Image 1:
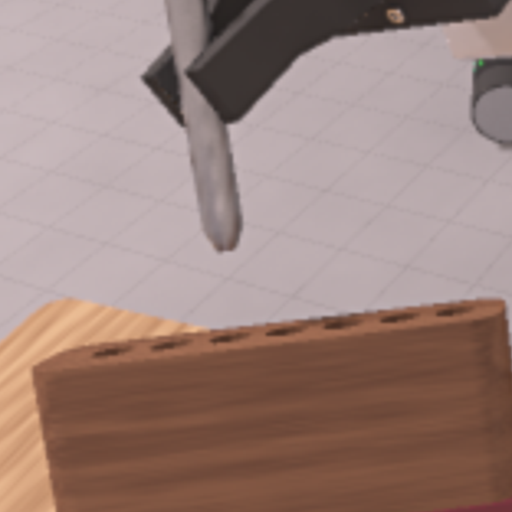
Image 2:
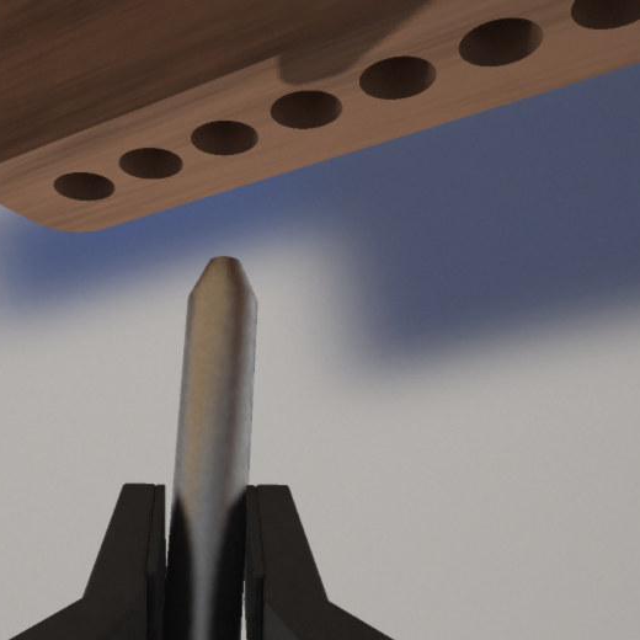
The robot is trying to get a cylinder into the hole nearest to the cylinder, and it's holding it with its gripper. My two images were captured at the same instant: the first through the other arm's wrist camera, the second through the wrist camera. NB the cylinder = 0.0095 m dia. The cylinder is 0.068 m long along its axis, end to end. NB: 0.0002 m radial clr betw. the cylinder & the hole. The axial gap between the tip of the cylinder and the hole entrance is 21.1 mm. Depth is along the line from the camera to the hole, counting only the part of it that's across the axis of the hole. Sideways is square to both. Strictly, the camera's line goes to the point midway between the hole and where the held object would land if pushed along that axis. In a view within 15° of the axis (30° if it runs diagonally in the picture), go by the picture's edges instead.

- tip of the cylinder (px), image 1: [226, 251]
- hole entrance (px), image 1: [229, 337]
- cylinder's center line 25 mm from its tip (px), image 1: [210, 149]
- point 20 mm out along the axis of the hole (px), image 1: [217, 257]
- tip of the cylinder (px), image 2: [225, 263]
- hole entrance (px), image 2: [224, 138]
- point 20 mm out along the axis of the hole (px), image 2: [224, 264]
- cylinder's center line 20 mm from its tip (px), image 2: [216, 403]
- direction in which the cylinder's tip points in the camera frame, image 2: [0.07, -0.93, 0.36]
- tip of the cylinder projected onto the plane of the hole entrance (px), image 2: [224, 127]
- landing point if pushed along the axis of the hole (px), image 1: [239, 334]
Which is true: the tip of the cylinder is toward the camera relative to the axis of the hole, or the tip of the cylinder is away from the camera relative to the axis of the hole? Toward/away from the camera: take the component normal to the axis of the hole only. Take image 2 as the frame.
toward
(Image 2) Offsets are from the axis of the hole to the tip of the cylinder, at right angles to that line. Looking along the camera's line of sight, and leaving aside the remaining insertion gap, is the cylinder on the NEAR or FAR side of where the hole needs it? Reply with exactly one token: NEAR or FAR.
NEAR
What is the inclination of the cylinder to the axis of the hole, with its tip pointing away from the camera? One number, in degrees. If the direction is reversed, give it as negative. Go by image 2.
+2
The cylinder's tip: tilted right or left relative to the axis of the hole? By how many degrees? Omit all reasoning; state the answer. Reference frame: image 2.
3 degrees right
